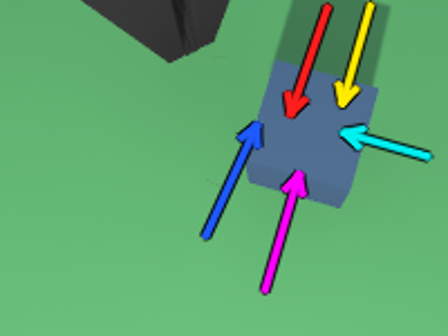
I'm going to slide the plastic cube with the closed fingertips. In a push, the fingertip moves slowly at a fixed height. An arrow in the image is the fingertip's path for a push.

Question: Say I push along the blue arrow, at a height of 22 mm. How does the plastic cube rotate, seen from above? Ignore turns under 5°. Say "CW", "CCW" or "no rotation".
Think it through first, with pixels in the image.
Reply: The push goes from (205, 236) to (256, 125).
In the image, it goes mostly up.
The center of mass is at (309, 138). Projected to the push's height, it's at (311, 130).
The push's line passes left of the center of mass.
Pushing up, left of the center of mass, turns it clockwise.
Answer: CW
